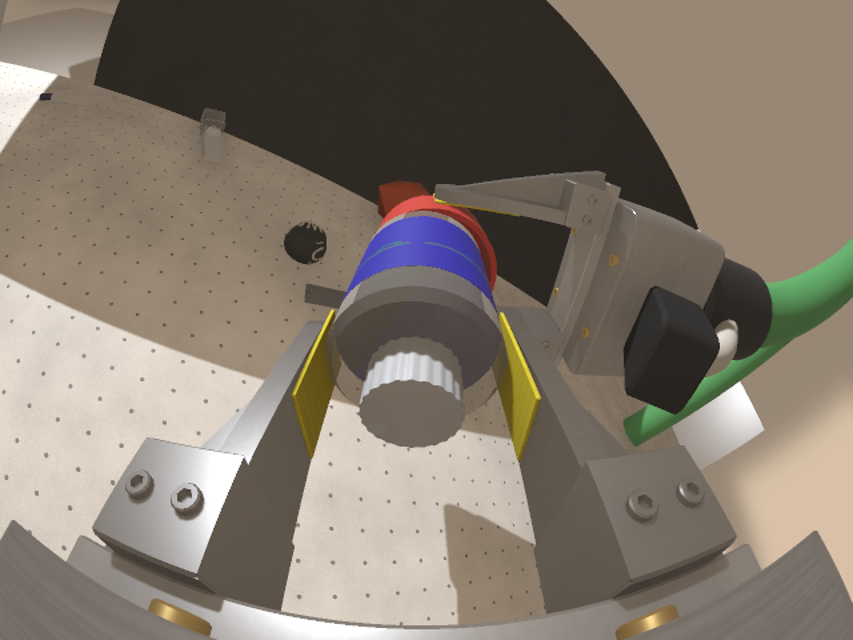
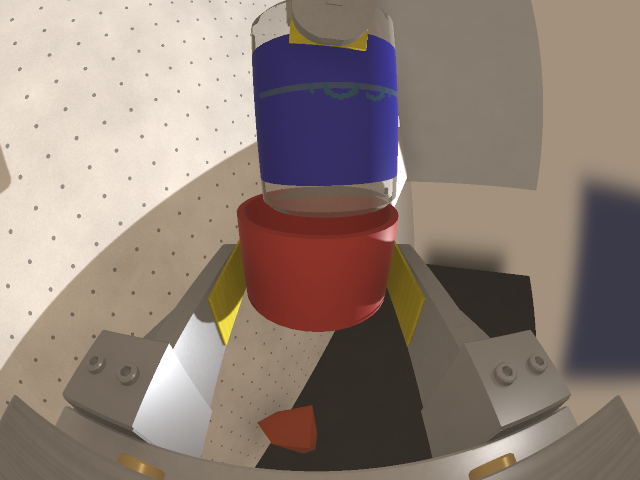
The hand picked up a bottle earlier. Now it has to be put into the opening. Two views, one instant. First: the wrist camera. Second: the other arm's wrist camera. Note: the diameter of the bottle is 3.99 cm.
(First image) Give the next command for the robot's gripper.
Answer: Swing the bottle's back end 4° closer to the camera, pivoting on its leading end. Move the bottle 2.6 mm right and 4.0 mm farther from the camera. Then push it straight in.
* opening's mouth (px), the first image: [430, 273]
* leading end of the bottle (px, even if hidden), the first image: [423, 264]
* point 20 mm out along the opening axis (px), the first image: [431, 299]
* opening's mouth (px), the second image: [317, 205]
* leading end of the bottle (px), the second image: [329, 198]
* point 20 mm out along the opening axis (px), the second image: [319, 137]
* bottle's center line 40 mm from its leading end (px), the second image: [324, 66]
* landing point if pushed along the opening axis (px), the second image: [329, 202]
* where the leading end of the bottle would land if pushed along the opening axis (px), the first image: [423, 263]
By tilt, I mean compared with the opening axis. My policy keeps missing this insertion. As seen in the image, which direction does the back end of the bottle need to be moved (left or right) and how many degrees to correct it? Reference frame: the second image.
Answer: Right, 4 degrees
